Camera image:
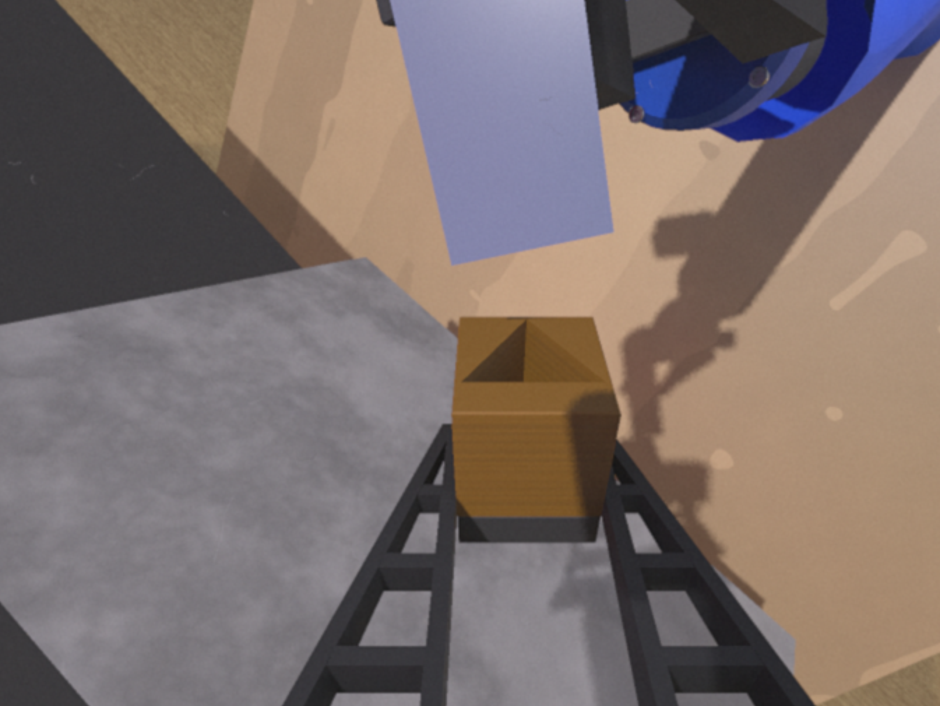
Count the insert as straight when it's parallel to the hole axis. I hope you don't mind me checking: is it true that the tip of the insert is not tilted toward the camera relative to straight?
No
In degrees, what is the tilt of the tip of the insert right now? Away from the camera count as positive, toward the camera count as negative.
-18°
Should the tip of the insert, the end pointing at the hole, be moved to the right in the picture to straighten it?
No
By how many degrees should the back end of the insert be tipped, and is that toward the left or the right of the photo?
14°, toward the right.
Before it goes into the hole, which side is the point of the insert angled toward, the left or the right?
It's angled toward the right.
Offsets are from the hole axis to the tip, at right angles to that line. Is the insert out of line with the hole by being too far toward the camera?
Yes
